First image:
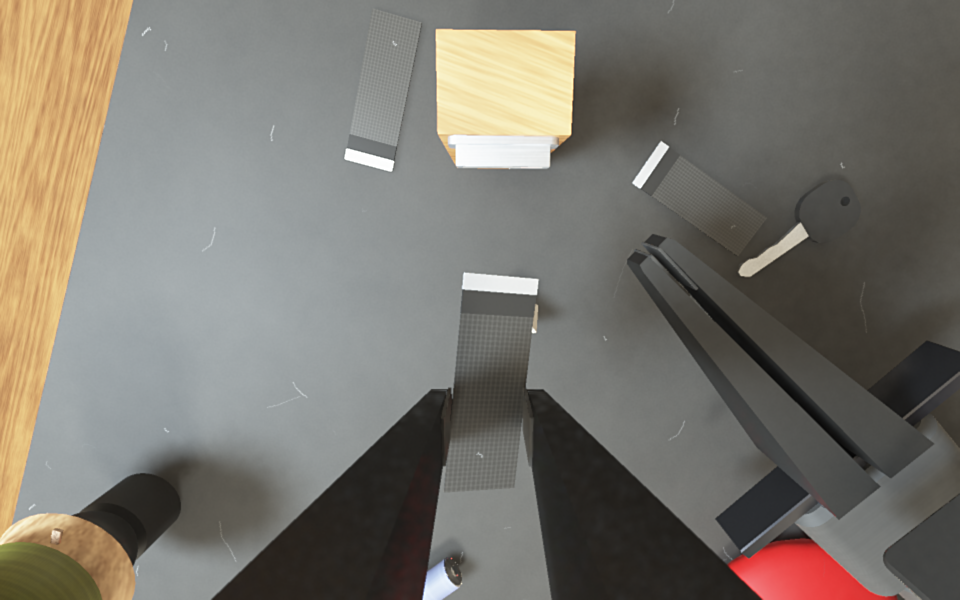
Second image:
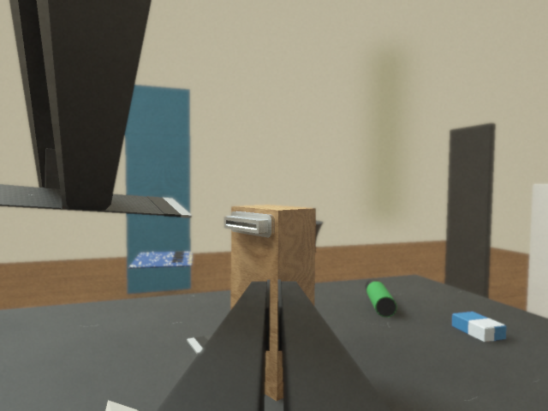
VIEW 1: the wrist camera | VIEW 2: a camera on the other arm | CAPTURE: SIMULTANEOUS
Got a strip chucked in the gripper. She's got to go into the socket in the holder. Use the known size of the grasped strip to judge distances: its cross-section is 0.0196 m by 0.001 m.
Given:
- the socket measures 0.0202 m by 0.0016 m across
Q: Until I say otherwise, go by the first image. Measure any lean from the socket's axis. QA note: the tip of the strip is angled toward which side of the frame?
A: Right
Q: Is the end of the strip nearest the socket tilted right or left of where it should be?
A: right
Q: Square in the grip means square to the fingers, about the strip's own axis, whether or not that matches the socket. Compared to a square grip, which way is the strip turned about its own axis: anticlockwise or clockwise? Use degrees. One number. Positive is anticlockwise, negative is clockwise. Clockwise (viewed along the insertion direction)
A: -16.8
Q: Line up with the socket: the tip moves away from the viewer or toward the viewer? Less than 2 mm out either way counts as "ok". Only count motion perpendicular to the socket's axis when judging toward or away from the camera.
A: away
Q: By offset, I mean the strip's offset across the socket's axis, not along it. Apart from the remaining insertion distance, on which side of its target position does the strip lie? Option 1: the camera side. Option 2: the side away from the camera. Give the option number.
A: 1
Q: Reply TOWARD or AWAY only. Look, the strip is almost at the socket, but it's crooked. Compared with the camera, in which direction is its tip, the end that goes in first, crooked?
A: AWAY
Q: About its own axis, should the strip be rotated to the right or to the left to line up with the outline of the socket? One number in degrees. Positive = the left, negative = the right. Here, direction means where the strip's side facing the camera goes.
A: 15.9
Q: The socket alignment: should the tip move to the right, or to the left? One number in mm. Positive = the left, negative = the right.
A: 0
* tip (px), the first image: (501, 276)
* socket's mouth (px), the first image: (502, 167)
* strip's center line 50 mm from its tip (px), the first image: (482, 464)
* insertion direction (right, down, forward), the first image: [0.01, -0.98, -0.21]
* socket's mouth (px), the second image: (240, 224)
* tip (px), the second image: (181, 207)
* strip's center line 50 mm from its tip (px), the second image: (20, 195)
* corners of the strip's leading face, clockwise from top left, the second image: (172, 198), (192, 215), (191, 218), (171, 200)
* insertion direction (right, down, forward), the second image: [0.74, -0.03, 0.67]
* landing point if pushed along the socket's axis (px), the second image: (240, 205)
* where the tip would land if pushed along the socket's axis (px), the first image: (503, 163)
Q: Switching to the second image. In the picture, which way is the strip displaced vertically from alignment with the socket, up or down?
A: Up
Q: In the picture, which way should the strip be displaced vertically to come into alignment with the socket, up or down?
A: Down
